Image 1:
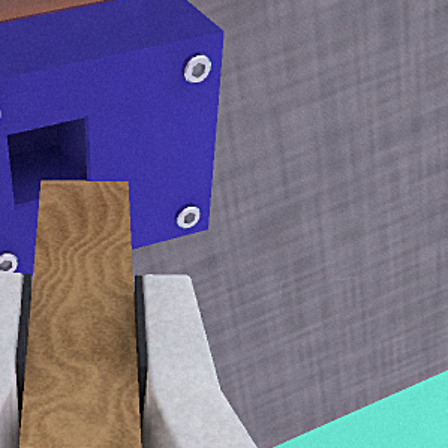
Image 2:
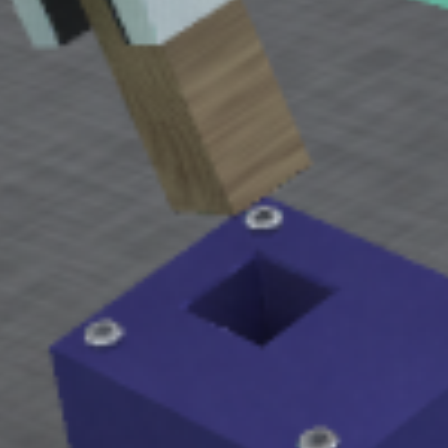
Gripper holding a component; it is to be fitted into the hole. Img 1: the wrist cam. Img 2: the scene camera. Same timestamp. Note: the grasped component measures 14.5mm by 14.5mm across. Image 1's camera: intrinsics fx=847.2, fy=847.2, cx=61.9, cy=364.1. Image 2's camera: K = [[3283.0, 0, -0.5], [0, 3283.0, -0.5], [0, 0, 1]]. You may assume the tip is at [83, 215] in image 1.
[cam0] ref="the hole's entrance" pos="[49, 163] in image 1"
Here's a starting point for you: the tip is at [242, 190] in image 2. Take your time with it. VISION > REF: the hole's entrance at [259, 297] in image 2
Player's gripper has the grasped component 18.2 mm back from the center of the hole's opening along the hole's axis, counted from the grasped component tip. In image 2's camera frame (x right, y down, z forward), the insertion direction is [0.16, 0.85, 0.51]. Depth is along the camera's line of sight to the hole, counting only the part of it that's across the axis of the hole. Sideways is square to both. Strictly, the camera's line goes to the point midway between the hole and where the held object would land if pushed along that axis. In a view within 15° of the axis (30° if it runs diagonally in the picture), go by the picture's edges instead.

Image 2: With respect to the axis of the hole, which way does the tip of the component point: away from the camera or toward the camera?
toward

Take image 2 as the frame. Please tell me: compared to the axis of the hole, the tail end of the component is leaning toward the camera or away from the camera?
away

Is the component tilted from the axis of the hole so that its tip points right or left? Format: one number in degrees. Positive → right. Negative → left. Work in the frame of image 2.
13.8

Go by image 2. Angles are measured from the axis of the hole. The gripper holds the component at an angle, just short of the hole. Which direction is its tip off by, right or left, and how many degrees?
Right, 13.8 degrees

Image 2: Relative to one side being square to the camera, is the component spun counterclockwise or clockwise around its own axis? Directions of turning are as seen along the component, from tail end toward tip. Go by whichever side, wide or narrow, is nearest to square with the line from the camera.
counterclockwise

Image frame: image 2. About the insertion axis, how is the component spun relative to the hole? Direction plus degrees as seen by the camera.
CW 2.9°

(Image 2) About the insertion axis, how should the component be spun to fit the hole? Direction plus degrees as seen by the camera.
CCW 2.9°
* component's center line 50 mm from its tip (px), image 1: [80, 438]
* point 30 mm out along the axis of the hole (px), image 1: [108, 254]
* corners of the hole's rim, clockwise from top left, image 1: [7, 136], [85, 119], [88, 188], [15, 206]
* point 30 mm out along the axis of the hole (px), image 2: [231, 118]
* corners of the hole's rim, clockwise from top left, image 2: [183, 305], [256, 252], [334, 288], [261, 343]
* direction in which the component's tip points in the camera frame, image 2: [0.39, 0.89, 0.23]
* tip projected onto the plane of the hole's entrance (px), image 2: [259, 297]
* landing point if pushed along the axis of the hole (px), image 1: [50, 163]
